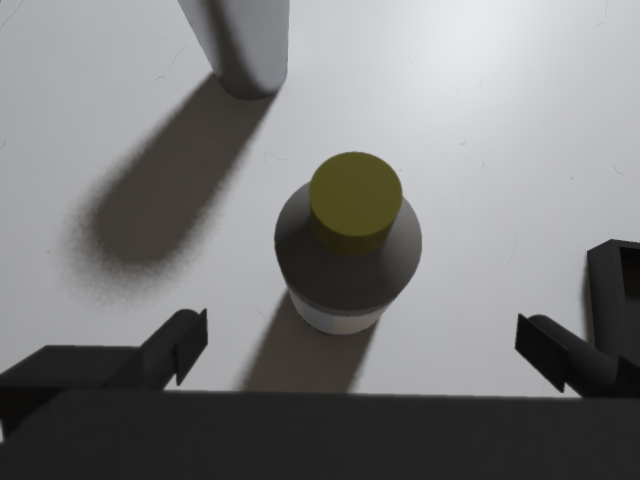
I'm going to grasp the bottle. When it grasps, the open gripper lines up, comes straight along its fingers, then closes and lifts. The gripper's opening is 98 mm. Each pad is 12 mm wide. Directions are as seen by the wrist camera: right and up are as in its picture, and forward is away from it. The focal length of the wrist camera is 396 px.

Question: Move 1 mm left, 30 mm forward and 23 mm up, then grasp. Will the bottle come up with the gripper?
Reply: Yes
